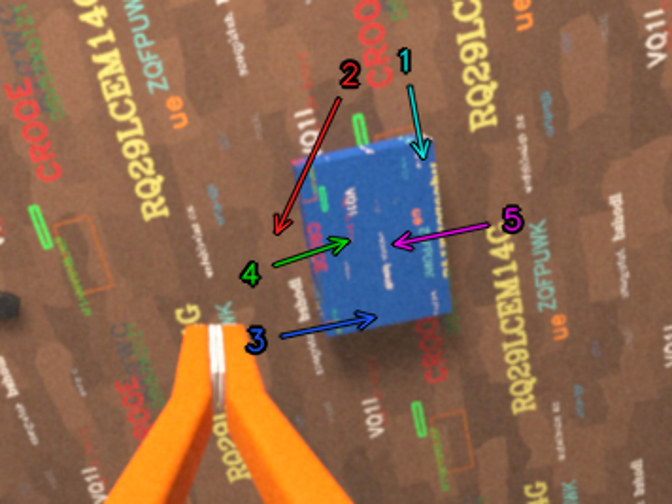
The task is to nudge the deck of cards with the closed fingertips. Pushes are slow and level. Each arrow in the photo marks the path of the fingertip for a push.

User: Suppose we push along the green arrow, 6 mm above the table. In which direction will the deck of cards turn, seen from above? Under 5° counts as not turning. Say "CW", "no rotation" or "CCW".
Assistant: no rotation
